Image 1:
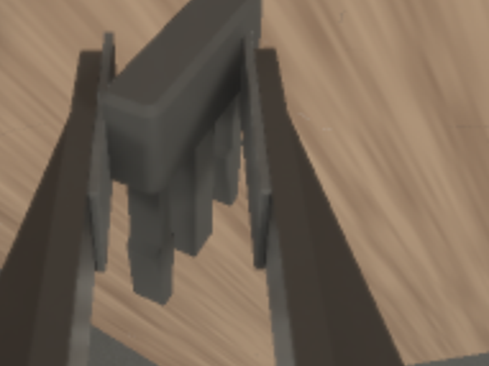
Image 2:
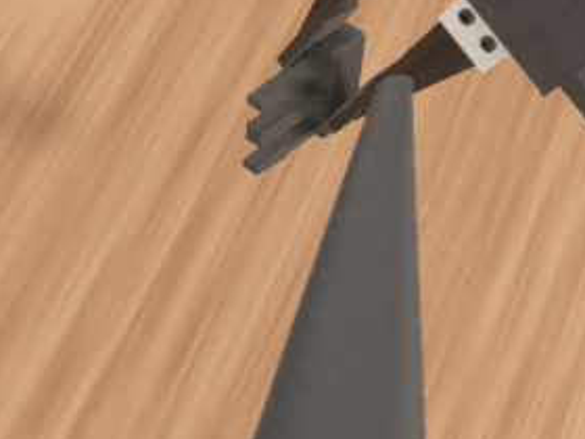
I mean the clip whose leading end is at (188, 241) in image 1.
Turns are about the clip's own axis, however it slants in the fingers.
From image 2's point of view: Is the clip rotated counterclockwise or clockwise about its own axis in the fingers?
Counterclockwise

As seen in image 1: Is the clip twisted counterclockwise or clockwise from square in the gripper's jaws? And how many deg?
Clockwise, 29 deg
